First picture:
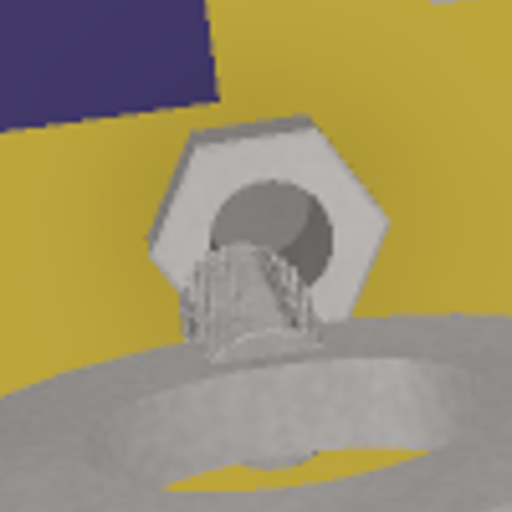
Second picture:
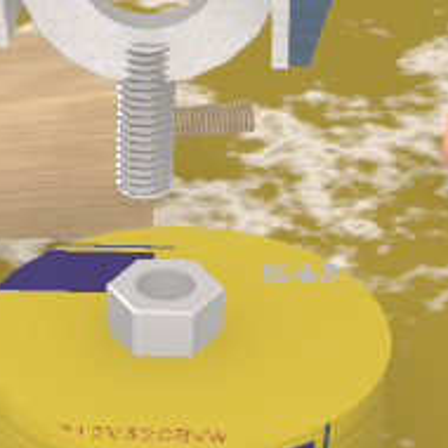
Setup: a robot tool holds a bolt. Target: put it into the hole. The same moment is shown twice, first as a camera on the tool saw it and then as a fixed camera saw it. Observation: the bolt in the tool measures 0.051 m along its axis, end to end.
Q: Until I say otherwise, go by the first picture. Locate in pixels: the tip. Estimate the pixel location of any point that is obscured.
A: (242, 303)
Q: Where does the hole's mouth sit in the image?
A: (271, 241)
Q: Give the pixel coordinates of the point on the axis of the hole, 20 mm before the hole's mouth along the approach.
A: (300, 306)
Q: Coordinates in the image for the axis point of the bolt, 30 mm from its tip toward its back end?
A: (286, 444)
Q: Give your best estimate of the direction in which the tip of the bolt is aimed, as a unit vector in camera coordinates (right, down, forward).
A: [-0.03, 0.02, 1.00]
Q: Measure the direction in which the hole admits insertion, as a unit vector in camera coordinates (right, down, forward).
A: [-0.04, 0.02, 1.00]
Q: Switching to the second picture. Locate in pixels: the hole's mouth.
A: (165, 284)
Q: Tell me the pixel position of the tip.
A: (144, 186)
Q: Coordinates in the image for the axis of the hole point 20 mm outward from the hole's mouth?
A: (169, 159)
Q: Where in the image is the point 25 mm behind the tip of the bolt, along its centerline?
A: (148, 15)
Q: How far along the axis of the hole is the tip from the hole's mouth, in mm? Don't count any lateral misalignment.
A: 15.9 mm
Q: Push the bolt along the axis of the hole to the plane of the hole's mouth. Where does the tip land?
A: (142, 285)
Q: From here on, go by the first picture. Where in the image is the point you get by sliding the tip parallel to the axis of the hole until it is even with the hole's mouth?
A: (225, 252)
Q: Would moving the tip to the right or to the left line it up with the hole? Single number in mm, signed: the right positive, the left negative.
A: 3.2
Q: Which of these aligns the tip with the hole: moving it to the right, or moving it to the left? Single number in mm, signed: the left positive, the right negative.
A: -3.2
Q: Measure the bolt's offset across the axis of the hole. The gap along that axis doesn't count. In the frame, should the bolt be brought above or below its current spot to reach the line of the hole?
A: Above
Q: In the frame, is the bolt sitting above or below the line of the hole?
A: Below
